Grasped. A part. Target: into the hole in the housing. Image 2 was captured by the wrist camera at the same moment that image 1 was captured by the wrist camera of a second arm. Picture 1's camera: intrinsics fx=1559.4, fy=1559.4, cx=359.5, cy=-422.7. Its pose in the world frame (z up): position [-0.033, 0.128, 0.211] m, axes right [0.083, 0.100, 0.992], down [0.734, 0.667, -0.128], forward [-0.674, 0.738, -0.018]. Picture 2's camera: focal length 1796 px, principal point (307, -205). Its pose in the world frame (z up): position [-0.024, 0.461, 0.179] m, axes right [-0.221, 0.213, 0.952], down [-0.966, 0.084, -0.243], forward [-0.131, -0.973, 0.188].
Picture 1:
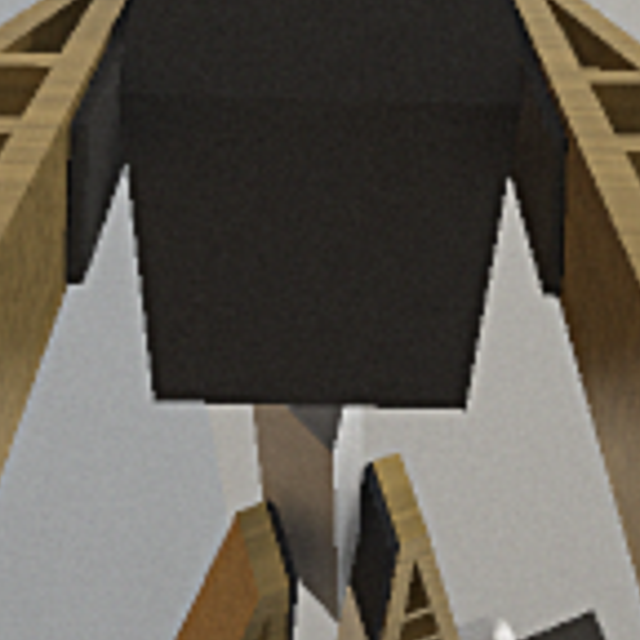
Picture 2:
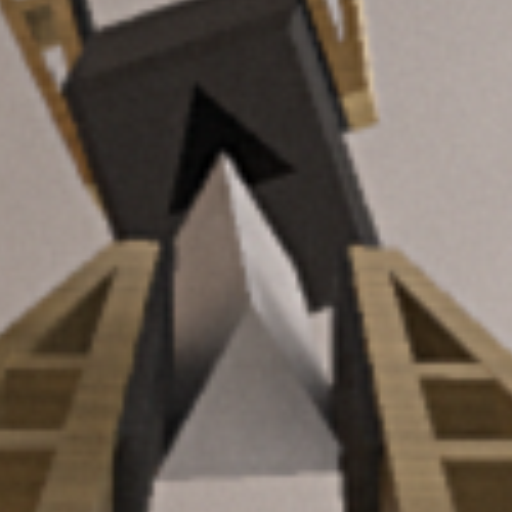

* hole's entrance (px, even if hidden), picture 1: (317, 274)
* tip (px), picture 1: (313, 384)
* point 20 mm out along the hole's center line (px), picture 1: (314, 369)
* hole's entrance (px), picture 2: (219, 156)
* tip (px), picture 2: (224, 232)
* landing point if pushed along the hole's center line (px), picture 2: (225, 171)
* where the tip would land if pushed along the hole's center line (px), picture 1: (318, 257)
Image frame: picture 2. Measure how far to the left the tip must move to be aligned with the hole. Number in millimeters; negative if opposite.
1
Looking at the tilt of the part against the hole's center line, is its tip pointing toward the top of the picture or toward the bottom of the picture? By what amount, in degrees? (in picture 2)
down, 1 degree
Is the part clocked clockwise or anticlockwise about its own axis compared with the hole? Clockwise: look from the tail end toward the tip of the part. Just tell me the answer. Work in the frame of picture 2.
clockwise
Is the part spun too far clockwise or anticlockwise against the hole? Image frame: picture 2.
clockwise
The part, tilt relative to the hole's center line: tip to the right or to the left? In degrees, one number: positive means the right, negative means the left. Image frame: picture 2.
-2
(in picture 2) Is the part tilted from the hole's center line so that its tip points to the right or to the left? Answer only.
left
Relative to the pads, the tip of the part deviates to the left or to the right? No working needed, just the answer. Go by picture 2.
left
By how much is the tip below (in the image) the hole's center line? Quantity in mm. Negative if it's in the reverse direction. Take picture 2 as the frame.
2
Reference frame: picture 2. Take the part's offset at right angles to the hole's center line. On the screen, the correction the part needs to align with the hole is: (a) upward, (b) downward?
(a) upward
